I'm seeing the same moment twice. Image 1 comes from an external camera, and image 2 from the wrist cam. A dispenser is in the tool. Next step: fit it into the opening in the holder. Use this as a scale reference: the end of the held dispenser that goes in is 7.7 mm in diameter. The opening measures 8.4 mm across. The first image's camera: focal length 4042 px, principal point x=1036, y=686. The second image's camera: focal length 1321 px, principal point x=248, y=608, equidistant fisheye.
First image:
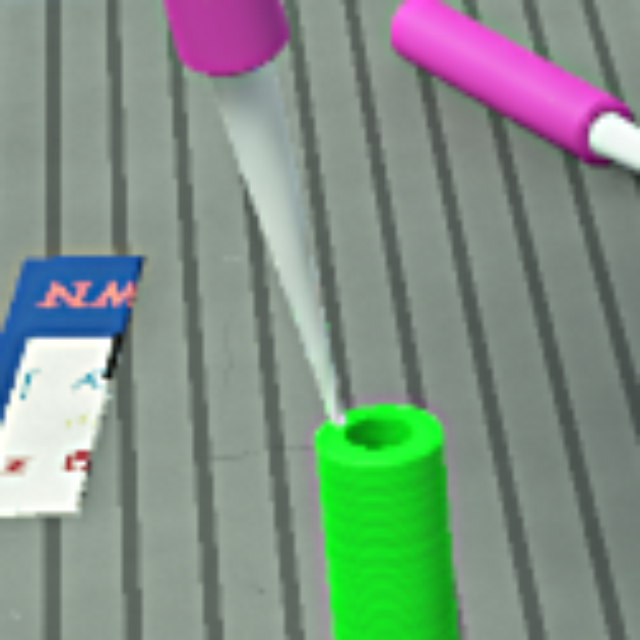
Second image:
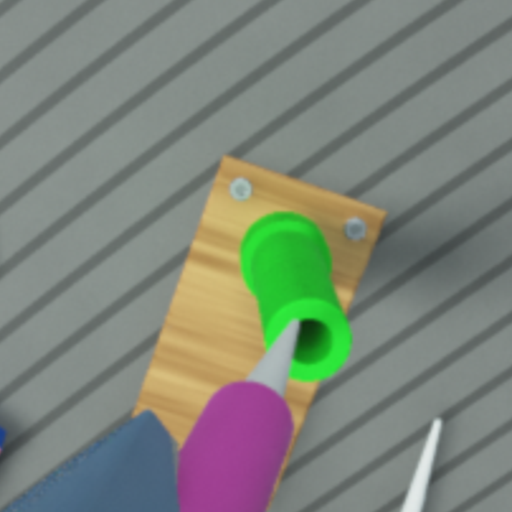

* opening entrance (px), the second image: x=308, y=341
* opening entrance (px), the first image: x=379, y=432
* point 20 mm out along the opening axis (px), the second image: x=320, y=381
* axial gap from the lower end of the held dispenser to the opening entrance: 1.7 mm
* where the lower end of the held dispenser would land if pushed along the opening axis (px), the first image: x=340, y=435
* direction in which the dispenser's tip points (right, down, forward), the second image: [0.15, -0.46, 0.88]
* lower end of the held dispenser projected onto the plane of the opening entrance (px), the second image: x=294, y=320
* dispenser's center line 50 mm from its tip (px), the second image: x=249, y=421
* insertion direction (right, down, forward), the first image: [-0.01, 0.86, 0.52]
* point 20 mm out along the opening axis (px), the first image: x=365, y=276
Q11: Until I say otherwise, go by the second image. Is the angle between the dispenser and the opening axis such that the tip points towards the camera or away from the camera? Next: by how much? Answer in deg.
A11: away, 5°
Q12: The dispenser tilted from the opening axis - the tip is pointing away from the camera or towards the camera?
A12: away
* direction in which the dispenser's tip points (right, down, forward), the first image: [0.11, 0.75, 0.65]
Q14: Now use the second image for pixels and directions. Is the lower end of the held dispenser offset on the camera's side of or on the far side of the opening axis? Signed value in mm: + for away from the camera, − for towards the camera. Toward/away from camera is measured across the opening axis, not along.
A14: -4.3
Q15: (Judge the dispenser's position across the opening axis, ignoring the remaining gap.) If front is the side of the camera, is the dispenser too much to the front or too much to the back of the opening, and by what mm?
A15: Too much to the front, 4.3 mm.
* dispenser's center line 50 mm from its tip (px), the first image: x=237, y=53
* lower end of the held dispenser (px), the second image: x=294, y=324
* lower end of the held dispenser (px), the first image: x=338, y=422
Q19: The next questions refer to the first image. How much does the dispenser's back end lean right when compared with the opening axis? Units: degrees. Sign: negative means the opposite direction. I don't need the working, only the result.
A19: -8
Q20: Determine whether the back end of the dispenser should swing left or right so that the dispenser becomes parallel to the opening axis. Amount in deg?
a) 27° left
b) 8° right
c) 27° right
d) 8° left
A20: b
